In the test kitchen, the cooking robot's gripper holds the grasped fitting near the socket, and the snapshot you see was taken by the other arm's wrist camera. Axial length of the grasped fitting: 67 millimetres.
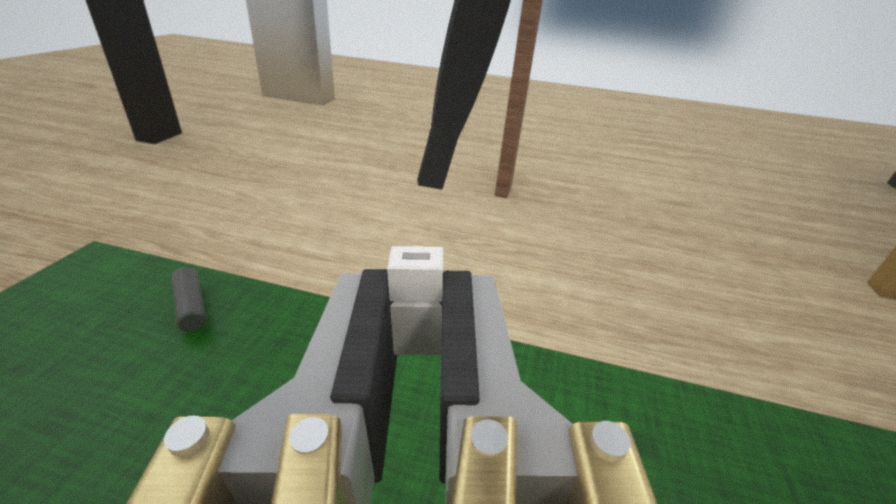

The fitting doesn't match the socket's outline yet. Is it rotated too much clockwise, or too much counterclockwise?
It's rotated too much counterclockwise.
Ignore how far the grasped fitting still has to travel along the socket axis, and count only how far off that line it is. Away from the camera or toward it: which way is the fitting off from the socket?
away
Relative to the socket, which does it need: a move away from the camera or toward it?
toward
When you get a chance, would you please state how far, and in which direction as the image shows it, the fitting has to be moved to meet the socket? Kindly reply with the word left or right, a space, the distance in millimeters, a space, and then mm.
left 2.6 mm
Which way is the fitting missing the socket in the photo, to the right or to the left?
It's missing it to the right.
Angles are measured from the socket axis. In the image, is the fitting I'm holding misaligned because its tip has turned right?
No
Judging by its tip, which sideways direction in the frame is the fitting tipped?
Left
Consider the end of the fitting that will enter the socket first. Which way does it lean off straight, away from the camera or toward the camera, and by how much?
Away from the camera, 2°
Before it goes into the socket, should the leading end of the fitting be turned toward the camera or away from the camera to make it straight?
toward
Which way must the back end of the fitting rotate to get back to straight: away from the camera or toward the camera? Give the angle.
Away from the camera, 2°
